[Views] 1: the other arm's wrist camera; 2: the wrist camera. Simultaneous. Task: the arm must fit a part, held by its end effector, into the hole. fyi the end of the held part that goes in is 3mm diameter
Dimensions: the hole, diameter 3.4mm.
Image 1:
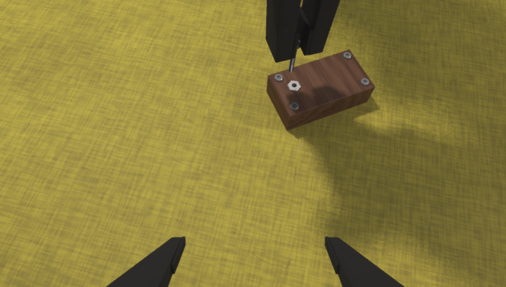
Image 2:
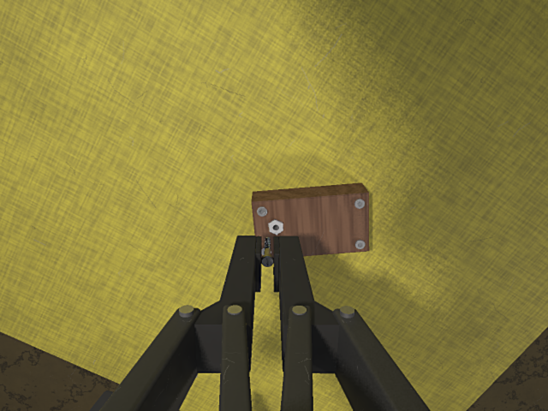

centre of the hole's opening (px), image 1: (294, 85)
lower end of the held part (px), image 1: (290, 70)
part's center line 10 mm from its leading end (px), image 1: (292, 59)
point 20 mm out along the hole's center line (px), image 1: (298, 65)
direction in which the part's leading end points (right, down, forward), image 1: [-0.03, 0.44, 0.90]
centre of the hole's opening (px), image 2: (275, 227)
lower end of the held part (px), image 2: (267, 239)
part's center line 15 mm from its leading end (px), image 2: (267, 252)
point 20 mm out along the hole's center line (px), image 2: (276, 243)
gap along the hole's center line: 16.6 mm
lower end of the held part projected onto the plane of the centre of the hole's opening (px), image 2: (267, 227)
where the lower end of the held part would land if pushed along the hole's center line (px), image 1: (287, 86)
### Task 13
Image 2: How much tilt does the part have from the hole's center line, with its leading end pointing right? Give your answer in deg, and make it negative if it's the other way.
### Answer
0
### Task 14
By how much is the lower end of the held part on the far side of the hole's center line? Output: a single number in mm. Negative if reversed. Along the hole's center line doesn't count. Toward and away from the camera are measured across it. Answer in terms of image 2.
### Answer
-0.4
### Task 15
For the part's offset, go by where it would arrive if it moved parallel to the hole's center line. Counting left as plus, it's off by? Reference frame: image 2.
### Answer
4.5 mm
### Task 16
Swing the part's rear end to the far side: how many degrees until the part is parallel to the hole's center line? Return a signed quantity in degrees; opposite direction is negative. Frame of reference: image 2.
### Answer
0
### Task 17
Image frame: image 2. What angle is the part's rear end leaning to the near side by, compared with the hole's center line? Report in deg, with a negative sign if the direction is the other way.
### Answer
0
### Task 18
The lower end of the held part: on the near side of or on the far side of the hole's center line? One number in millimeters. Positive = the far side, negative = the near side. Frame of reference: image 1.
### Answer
-1.9
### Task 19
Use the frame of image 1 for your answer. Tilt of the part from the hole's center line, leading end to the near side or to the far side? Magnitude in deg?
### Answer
0°
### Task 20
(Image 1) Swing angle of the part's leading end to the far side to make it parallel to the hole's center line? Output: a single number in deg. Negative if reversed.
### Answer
0
